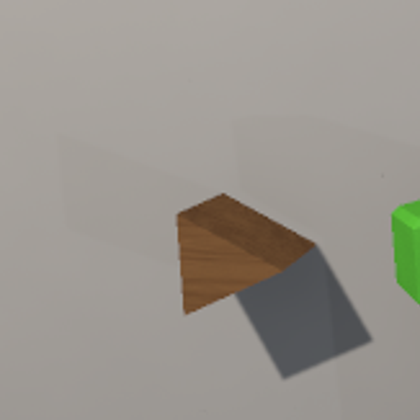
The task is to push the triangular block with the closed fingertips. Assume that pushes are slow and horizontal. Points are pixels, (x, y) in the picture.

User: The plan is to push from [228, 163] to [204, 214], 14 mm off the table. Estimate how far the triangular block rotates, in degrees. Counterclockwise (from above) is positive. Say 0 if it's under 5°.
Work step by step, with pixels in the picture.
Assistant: In the picture, it goes mostly down.
The center of mass is at [236, 253]. Projected to the push's height, it's at [241, 250].
The push's line passes left of the center of mass.
Pushing down, left of the center of mass, turns it counterclockwise.
Answer: 33
